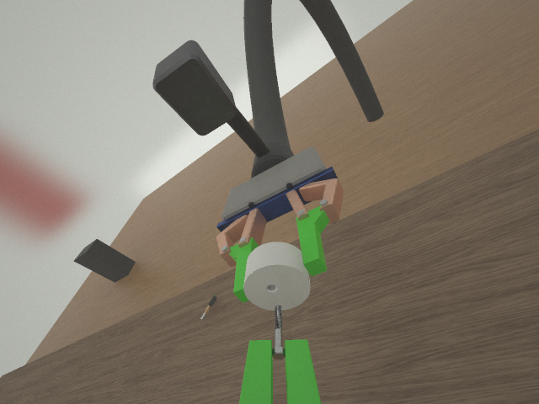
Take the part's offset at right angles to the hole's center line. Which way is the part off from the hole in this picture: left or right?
right

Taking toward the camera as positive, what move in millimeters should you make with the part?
-2 mm

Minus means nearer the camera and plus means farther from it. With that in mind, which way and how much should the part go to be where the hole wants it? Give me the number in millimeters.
+2 mm

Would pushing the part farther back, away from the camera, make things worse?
No
